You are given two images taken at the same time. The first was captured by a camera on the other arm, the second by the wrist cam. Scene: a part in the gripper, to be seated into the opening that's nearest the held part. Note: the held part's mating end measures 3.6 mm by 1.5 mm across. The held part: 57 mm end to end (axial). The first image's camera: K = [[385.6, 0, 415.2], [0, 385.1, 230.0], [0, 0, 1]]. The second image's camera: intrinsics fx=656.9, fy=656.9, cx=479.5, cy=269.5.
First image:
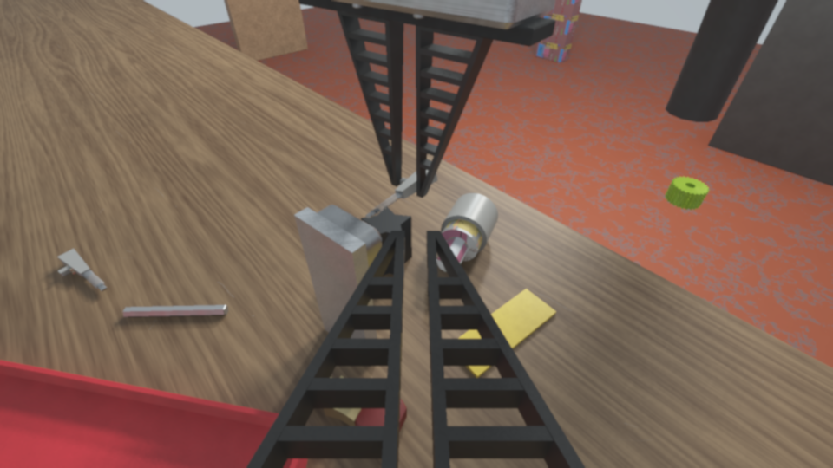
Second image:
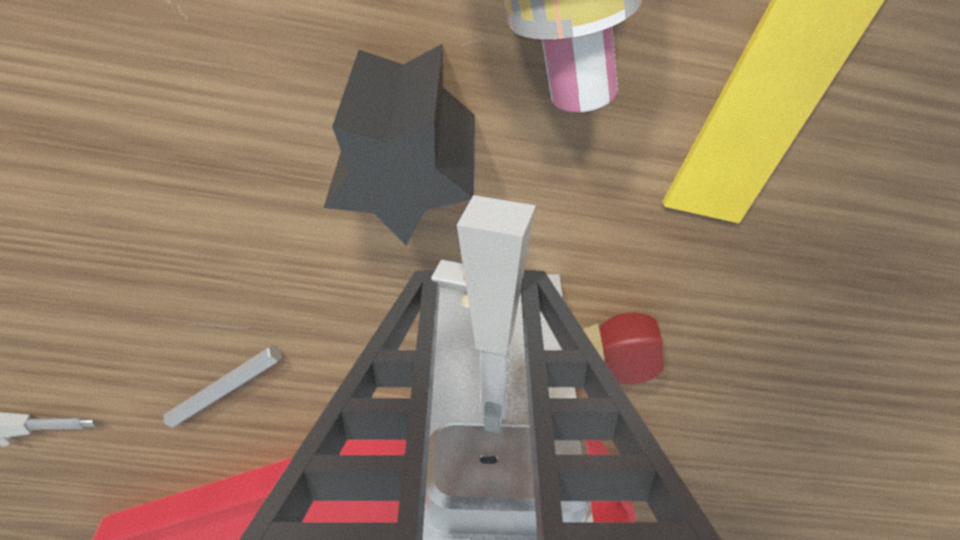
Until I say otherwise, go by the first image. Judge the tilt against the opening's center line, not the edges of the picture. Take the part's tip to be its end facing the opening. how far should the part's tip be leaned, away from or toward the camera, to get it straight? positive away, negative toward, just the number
+3°
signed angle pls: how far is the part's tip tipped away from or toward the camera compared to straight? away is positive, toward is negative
-3°
